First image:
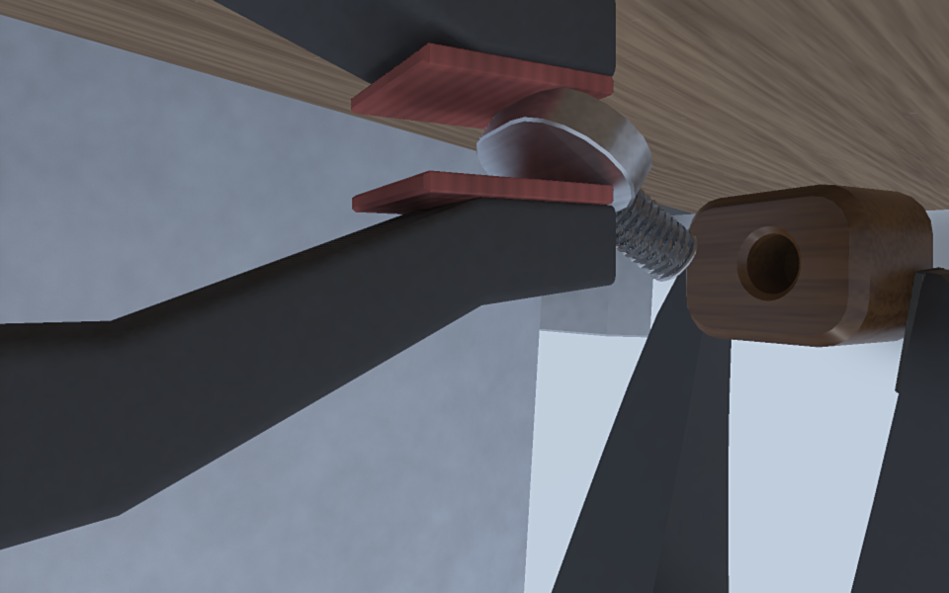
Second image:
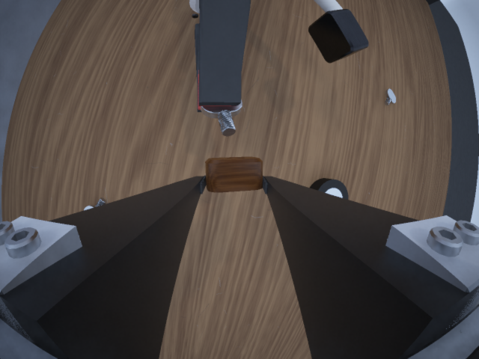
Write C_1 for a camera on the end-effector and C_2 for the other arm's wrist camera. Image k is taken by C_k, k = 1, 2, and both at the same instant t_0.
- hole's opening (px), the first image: (767, 263)
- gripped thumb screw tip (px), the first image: (675, 258)
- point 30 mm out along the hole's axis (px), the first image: (599, 261)
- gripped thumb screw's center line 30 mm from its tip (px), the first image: (506, 117)
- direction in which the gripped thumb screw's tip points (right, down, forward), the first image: [0.77, 0.55, 0.33]
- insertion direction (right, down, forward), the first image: [0.87, -0.01, 0.49]
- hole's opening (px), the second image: (236, 158)
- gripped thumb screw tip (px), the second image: (229, 132)
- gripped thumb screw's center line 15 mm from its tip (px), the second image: (223, 112)
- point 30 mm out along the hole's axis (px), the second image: (235, 103)
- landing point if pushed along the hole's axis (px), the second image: (229, 158)
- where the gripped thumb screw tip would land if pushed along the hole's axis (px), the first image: (746, 259)
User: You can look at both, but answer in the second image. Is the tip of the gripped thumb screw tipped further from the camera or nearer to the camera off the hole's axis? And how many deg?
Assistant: nearer, 33 degrees
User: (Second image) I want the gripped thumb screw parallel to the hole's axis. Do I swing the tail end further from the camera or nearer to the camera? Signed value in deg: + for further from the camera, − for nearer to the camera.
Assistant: -33
